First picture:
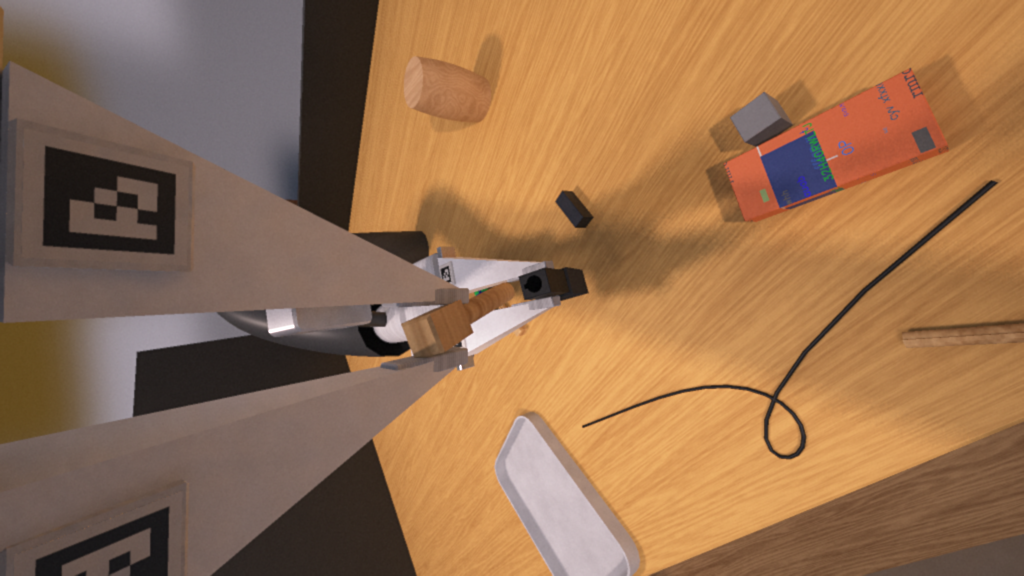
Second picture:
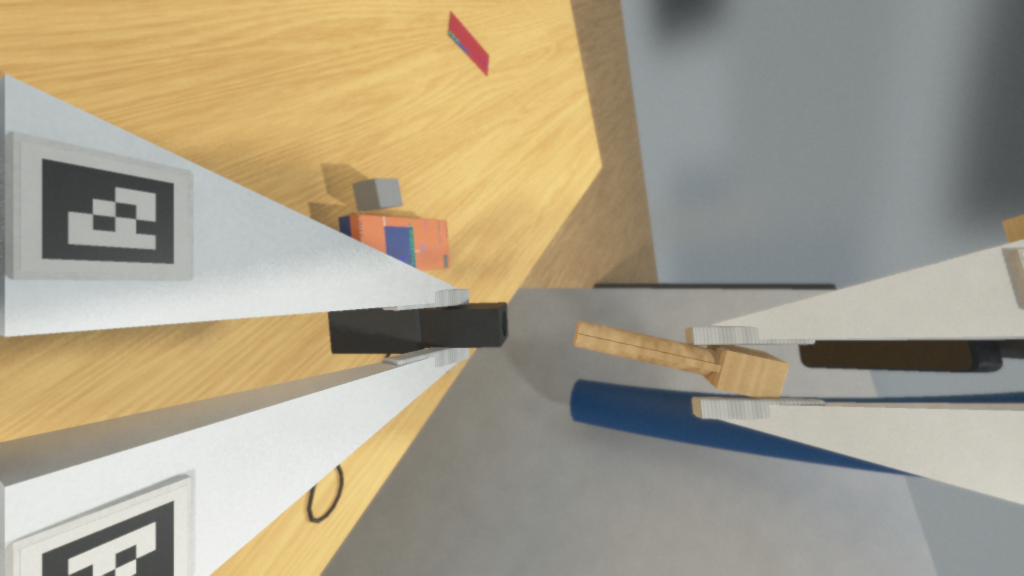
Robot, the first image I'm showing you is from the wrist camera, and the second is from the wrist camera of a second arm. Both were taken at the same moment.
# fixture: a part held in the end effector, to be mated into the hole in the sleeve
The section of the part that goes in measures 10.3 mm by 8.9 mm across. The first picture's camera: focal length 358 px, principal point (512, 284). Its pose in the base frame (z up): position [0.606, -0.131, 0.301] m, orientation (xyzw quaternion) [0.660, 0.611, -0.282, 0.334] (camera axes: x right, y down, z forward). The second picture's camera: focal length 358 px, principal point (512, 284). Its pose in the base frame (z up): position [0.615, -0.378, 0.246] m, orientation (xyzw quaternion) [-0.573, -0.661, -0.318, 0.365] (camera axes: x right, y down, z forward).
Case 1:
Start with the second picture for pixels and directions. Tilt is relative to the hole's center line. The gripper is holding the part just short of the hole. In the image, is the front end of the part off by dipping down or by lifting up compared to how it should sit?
up
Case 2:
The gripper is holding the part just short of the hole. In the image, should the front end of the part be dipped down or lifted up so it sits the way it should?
down
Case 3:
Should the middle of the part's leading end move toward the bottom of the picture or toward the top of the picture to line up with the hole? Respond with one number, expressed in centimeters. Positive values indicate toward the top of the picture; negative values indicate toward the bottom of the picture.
0.4
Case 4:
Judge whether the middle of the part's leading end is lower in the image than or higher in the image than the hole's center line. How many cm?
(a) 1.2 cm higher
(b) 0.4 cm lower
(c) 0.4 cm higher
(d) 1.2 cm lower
b
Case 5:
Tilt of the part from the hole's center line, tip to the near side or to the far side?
near side
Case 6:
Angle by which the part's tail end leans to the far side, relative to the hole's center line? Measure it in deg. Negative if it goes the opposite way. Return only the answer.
3
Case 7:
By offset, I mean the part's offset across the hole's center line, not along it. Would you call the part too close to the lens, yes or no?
Yes
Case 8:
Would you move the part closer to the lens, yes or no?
No
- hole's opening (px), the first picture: (534, 283)
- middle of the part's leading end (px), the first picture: (505, 291)
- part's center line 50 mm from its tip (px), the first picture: (444, 325)
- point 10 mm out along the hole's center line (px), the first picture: (525, 283)
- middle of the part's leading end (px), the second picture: (576, 333)
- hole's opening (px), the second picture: (504, 323)
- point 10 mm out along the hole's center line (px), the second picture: (532, 322)
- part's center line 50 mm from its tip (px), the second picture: (731, 367)
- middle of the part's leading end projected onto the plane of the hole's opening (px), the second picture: (503, 334)
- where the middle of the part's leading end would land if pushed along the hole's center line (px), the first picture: (529, 291)
